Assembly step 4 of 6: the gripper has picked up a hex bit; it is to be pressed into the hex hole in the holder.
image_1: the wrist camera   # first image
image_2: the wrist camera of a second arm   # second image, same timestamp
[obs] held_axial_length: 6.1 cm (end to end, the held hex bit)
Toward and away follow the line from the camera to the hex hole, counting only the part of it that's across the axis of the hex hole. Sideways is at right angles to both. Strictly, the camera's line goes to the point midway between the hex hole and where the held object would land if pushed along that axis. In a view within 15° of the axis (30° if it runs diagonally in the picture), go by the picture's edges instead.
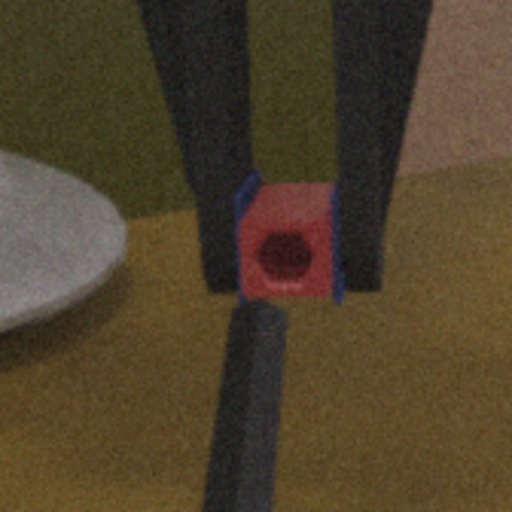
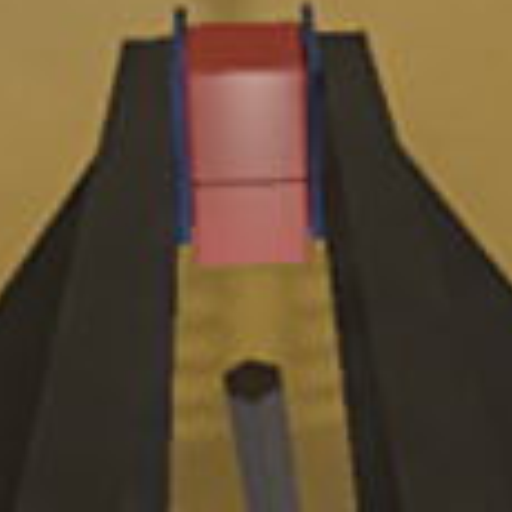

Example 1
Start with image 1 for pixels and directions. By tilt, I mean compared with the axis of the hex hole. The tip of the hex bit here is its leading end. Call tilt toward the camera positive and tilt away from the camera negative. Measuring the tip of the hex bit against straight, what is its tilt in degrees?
+9.5°
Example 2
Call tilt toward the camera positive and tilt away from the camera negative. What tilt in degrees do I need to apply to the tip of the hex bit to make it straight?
-9.5°
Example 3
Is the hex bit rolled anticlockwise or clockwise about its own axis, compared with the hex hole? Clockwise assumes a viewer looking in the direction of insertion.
anticlockwise
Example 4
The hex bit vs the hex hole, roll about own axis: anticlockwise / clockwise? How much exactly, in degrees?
anticlockwise, 23.1°
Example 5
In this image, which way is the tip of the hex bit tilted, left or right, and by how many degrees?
Left, 7.8 degrees
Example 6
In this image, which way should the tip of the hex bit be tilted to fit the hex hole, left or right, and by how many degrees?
Right, 7.8 degrees
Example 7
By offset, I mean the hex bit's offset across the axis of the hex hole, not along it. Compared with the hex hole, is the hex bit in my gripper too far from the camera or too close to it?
It's too far from the camera.
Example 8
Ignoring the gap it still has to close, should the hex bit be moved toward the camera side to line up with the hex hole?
Yes
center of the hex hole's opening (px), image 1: [284, 259]
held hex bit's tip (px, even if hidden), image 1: [259, 323]
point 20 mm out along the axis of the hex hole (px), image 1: [266, 302]
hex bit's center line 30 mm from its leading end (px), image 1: [242, 466]
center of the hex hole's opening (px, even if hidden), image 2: [251, 234]
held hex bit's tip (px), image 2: [252, 380]
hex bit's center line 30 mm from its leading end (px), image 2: [272, 502]
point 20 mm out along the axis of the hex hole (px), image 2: [256, 368]
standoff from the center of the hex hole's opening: 23.4 mm
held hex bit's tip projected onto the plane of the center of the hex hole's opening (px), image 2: [246, 226]
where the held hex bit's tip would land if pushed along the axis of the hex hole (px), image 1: [281, 270]
